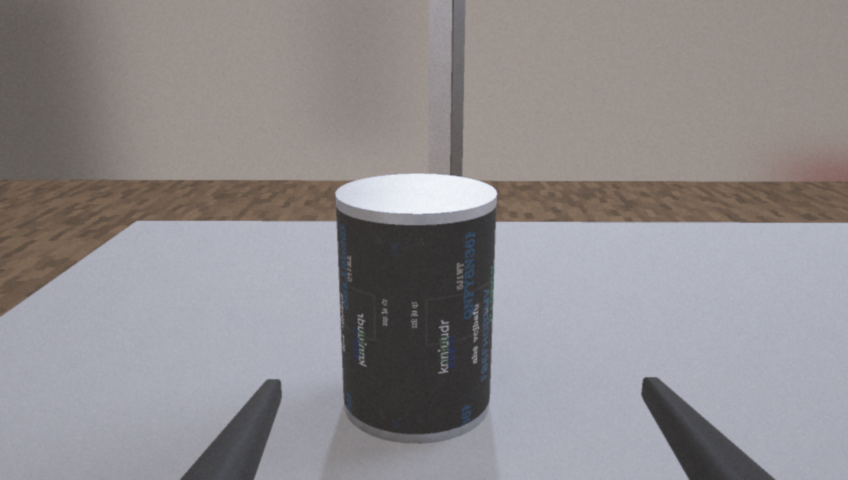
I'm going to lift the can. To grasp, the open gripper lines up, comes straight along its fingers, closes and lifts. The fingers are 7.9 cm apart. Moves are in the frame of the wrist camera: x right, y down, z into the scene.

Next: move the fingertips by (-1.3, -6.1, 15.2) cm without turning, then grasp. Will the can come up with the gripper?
No

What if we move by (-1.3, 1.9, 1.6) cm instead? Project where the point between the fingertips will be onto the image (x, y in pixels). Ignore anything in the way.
(403, 451)
